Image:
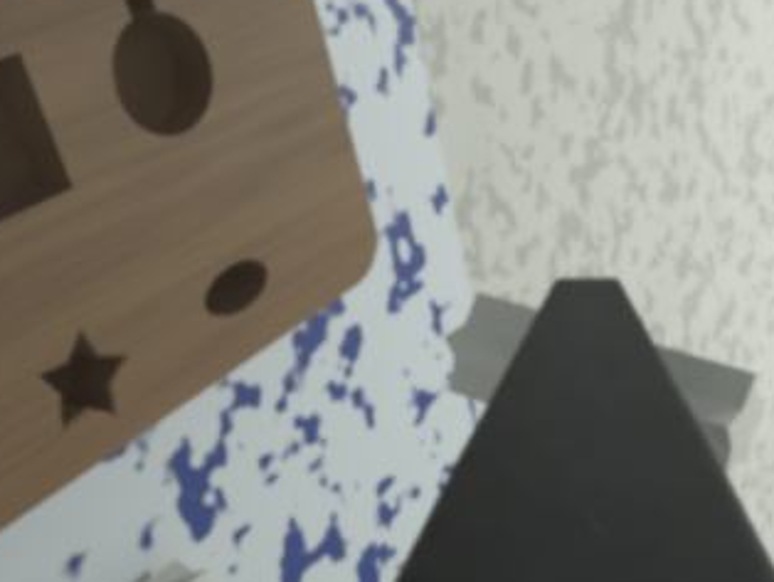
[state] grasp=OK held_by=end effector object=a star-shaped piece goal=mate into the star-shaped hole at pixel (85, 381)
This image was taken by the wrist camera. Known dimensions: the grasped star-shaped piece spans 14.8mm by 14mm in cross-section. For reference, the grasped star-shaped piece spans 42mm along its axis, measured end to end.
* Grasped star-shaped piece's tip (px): (471, 343)
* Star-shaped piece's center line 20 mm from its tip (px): (592, 381)
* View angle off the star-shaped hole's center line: 37°
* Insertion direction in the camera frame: [-0.86, -0.10, 0.50]
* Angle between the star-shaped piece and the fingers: 61°
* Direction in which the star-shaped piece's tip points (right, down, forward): [-0.88, -0.26, 0.41]
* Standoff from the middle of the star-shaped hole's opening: 63.3 mm
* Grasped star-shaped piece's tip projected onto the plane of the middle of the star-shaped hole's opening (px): (173, 305)
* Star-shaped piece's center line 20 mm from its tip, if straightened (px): (590, 358)
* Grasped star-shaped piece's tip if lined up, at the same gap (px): (390, 438)
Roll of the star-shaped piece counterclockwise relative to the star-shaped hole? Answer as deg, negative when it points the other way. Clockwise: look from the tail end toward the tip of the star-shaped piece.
0
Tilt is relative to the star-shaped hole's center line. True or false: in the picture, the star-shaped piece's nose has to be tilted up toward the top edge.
False
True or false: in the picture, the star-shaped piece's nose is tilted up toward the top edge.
True
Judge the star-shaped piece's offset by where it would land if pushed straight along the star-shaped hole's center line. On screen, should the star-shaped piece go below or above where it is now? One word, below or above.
below
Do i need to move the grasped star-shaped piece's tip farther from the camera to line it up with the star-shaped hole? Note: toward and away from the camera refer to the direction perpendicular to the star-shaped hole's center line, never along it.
No
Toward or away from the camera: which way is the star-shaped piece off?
Away from the camera
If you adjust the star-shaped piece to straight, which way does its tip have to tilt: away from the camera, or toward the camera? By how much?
Away from the camera, 7 degrees
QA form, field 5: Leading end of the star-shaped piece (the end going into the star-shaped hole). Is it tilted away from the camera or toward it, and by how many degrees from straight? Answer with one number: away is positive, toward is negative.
-7°
